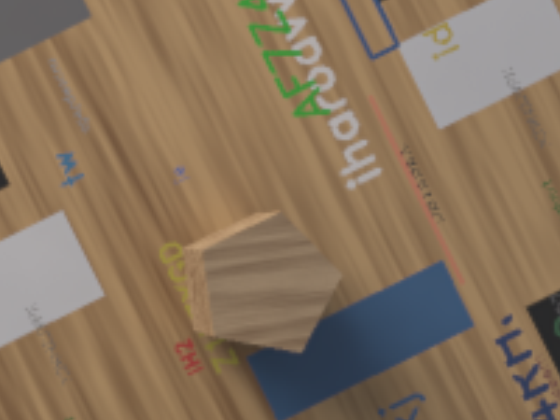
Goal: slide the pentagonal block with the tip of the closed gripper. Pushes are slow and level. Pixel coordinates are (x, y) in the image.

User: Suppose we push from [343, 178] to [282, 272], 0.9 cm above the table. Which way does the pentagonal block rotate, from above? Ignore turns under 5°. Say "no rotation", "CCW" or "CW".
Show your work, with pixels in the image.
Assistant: In the image, it goes mostly down.
The center of mass is at [255, 283]. Projected to the push's height, it's at [248, 282].
The push's line passes right of the center of mass.
Pushing down, right of the center of mass, turns it clockwise.
Answer: CW
